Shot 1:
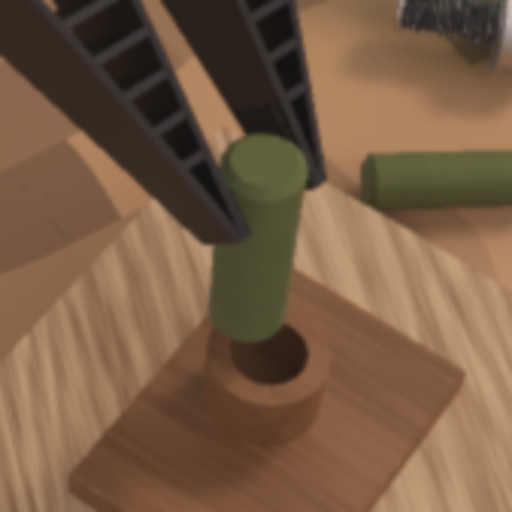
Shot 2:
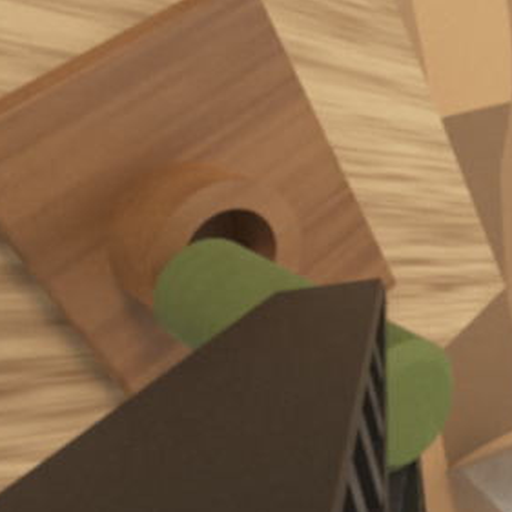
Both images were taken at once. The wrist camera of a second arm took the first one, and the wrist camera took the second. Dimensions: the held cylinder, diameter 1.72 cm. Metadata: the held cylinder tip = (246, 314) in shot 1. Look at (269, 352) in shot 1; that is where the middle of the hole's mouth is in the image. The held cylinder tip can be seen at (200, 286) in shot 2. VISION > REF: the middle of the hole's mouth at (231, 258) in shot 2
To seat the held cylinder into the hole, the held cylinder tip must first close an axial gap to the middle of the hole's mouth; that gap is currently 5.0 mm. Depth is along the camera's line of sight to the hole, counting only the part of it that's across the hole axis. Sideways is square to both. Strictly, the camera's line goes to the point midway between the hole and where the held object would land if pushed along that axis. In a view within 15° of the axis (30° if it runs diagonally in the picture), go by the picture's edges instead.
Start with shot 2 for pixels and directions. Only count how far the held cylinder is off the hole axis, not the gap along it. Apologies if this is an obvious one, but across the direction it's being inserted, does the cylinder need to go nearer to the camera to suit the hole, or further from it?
further

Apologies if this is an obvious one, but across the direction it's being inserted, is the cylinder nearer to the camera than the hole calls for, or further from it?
nearer

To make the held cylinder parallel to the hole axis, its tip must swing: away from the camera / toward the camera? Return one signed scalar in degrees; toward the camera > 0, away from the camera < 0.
-0.5

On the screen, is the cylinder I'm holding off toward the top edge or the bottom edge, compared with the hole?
bottom

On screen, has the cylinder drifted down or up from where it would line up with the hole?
Down
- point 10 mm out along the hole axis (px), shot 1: (273, 326)
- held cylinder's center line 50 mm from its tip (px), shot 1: (263, 171)
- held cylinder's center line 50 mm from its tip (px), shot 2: (393, 402)
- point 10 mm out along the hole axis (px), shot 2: (261, 273)
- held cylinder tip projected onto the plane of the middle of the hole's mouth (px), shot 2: (186, 278)
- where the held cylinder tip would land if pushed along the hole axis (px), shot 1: (244, 327)
